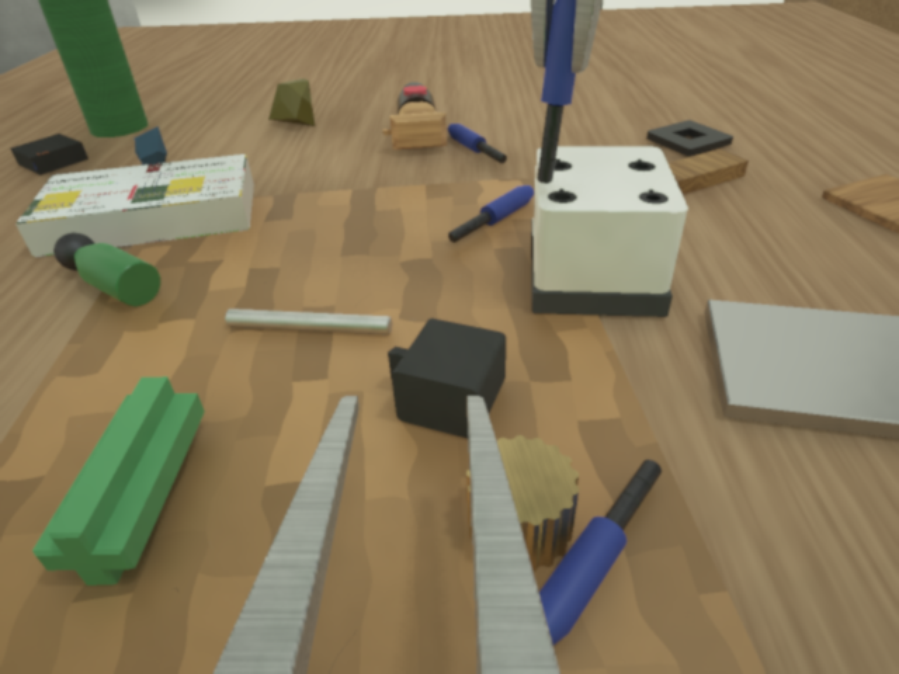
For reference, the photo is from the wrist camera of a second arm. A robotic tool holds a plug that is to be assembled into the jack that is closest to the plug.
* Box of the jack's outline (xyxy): [553, 193, 570, 200]
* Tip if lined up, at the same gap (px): [563, 184]
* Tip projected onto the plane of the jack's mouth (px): [543, 194]
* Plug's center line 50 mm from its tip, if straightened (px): [553, 45]
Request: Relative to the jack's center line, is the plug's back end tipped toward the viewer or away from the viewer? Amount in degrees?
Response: Away, 9°
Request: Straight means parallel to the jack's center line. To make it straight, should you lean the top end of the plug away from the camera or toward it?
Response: toward
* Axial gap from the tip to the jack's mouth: 0.0052 m
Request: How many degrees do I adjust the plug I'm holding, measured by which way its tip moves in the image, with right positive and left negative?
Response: 4°
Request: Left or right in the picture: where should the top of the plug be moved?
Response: Left
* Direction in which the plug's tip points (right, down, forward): [-0.07, 0.86, 0.50]
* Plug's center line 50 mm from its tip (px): [564, 42]
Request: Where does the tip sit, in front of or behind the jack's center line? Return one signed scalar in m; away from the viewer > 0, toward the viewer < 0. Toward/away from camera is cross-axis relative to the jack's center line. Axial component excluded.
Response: 0.0018
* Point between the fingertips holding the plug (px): [560, 68]
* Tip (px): [544, 182]
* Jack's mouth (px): [562, 196]
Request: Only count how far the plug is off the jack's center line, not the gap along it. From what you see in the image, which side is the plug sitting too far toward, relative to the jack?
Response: The left
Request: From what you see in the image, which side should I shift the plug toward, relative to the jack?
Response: The right
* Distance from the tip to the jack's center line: 0.0076 m
